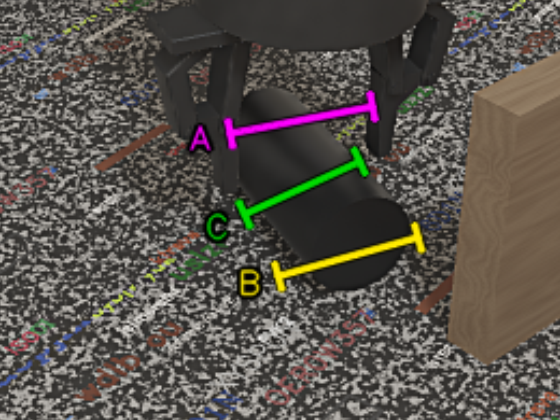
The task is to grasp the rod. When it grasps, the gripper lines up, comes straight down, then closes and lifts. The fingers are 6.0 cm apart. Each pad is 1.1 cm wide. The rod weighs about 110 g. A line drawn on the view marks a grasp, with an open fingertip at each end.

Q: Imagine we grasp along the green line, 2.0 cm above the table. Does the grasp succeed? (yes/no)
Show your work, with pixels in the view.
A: Open fingertips: (244, 214) and (359, 161)
Way in: clear.
The fingers overlap it by 2.1 cm from their tips.
Width at the pads: 4.4 cm
Once gripped, the pads press on it about 15° from head-on.
Weight: about 110 g
Center of mass: (308, 185), 0.1 cm horizontally from the middle of where it's gripped
The pads can hold that.
Answer: yes
